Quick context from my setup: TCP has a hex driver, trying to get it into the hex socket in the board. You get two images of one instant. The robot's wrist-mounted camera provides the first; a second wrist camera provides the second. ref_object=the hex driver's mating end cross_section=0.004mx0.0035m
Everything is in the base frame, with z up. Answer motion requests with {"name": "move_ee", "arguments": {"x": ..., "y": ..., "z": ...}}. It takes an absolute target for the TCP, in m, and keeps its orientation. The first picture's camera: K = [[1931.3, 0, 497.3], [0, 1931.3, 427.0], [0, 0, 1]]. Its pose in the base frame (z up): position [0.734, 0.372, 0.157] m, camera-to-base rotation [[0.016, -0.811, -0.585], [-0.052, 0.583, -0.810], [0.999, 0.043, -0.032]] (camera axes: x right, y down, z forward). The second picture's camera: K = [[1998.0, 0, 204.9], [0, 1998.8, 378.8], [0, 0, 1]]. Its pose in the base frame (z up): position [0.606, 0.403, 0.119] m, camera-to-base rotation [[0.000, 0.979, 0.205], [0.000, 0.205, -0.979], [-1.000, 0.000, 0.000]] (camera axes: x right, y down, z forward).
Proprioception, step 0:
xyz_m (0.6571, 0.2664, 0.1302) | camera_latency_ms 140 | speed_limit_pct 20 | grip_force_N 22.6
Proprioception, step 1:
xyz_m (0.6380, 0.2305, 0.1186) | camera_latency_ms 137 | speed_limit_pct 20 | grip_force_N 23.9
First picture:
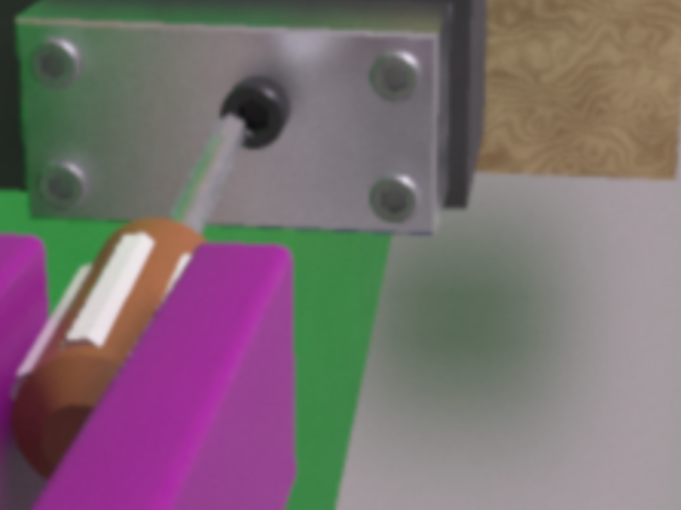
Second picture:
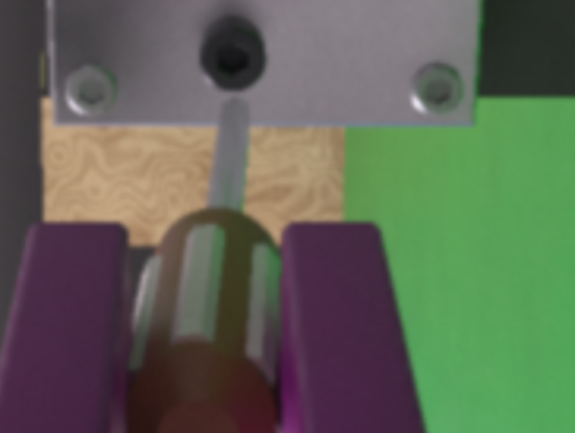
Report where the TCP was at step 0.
(0.6571, 0.2664, 0.1302)
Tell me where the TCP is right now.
(0.6380, 0.2305, 0.1186)
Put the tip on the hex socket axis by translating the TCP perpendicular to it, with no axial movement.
{"name": "move_ee", "arguments": {"x": 0.6359, "y": 0.2310, "z": 0.1188}}
